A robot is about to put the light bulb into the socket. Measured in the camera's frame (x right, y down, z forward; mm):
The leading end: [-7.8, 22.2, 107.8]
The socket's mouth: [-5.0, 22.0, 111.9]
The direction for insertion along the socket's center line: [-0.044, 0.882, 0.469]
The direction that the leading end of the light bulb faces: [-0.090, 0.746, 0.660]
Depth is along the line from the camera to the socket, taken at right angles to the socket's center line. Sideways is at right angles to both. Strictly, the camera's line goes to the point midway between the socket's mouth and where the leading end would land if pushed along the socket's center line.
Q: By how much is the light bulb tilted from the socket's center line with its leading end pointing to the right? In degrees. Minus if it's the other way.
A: -2
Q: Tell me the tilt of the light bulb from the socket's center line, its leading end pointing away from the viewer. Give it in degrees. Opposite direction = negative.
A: +14
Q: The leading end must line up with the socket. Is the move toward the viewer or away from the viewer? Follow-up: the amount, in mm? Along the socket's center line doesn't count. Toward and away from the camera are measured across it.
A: Away, 3.6 mm
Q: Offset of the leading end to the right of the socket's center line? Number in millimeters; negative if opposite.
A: -3.0
